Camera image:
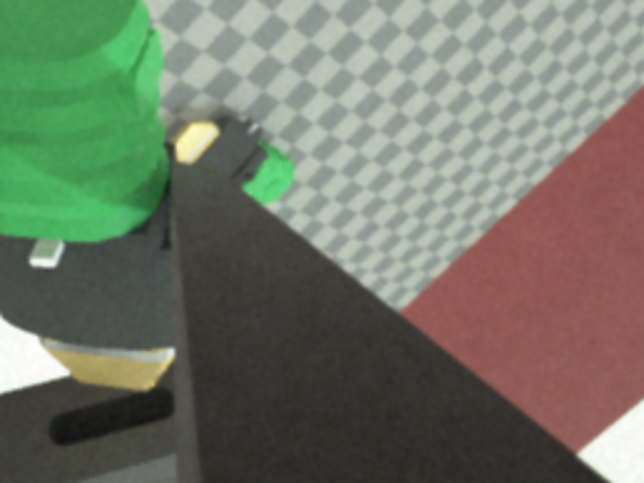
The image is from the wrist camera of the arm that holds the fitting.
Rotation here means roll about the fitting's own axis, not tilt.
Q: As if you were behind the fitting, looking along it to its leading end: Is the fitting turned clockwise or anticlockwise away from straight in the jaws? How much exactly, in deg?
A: clockwise, 13°
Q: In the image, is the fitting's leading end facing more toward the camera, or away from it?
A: away
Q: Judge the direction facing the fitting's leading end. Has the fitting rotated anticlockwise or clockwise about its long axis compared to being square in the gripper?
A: anticlockwise
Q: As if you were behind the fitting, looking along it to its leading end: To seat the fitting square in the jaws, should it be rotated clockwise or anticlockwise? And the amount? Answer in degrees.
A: anticlockwise, 13°
